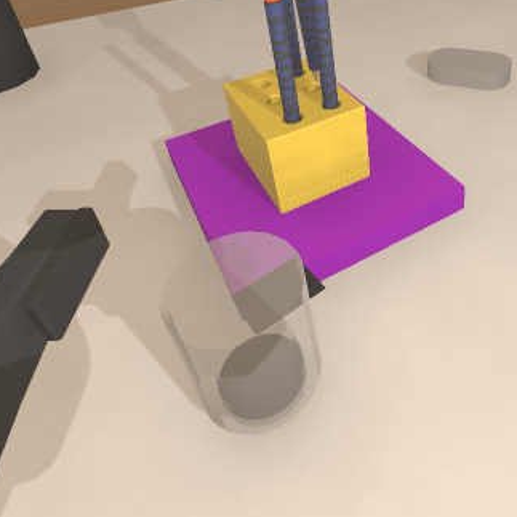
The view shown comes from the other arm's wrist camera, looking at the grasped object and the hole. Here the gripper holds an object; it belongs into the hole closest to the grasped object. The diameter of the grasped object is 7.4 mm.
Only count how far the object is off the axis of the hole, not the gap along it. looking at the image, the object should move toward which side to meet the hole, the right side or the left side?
the left side

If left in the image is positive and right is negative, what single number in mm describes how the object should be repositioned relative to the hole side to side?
+3.7 mm

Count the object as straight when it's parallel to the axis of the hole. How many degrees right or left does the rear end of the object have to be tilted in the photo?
3° right.

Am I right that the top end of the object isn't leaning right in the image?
Yes
